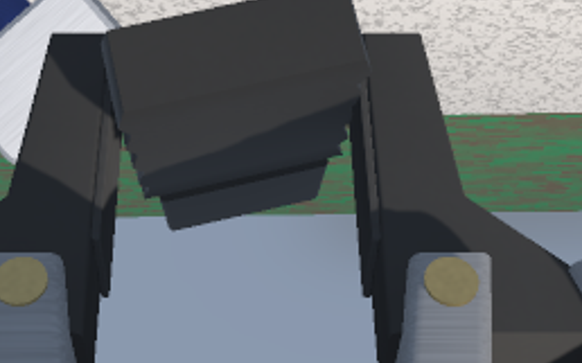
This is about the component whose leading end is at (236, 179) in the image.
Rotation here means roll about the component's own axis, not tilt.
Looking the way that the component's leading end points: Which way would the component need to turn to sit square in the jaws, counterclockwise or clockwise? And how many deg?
clockwise, 13°
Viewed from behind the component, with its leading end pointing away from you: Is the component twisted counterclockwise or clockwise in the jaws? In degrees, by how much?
counterclockwise, 13°
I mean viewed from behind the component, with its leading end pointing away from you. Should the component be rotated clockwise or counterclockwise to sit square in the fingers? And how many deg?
clockwise, 13°
